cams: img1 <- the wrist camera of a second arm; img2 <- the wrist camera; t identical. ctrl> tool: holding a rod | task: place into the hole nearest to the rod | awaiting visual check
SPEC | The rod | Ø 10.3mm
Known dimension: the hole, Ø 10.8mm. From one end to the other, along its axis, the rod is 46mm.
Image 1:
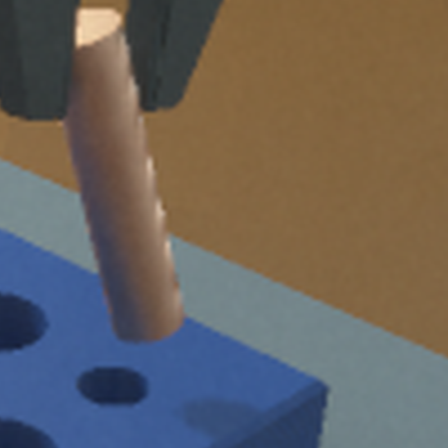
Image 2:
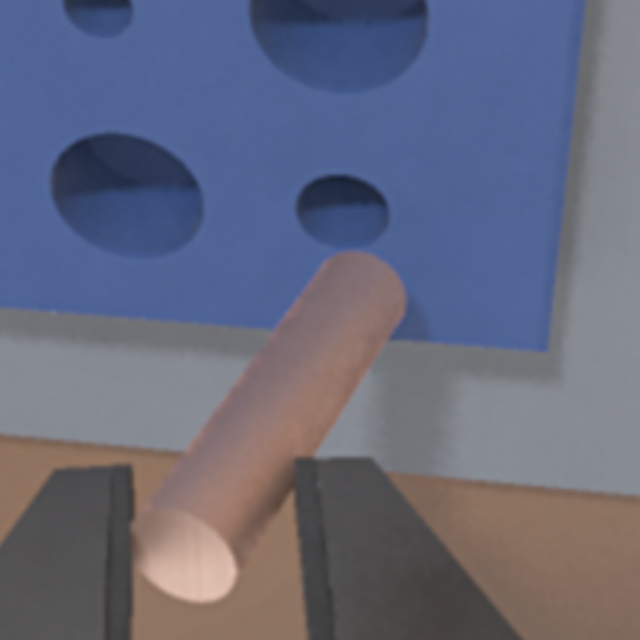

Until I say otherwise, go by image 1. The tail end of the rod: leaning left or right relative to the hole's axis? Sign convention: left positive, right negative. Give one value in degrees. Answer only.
+15.3
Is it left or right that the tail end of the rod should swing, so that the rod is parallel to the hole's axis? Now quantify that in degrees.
right, 15.3 degrees
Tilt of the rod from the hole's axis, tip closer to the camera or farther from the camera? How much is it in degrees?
farther, 3.9 degrees
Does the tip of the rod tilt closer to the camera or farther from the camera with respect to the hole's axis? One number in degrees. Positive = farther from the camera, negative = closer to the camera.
+3.9
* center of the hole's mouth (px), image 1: [113, 386]
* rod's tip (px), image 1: [148, 322]
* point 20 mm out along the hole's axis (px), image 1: [123, 263]
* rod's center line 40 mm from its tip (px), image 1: [89, 67]
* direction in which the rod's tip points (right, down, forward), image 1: [0.27, 0.76, 0.59]
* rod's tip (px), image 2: [360, 293]
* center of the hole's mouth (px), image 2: [342, 212]
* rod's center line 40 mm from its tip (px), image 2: [208, 516]
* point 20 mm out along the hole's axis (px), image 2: [315, 334]
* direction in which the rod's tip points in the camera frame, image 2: [0.40, -0.55, 0.73]
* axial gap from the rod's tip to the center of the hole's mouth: 10.3 mm
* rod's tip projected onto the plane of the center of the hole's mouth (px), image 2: [372, 232]
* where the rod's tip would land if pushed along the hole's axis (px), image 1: [142, 384]
